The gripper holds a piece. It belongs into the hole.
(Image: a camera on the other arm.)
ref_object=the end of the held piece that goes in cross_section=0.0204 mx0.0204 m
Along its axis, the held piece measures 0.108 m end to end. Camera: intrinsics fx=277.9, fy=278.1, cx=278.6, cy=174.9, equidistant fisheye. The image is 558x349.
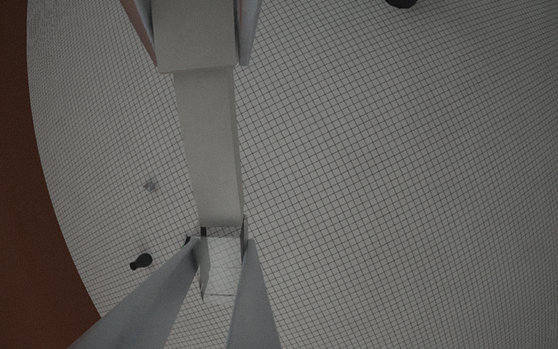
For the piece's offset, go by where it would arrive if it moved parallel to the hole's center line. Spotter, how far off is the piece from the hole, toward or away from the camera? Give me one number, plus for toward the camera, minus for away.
-6 mm

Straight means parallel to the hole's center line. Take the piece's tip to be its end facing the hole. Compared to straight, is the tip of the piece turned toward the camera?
No

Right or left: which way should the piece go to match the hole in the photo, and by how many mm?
Left, 2 mm

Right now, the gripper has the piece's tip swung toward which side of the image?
Right

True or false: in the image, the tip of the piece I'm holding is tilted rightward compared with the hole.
True
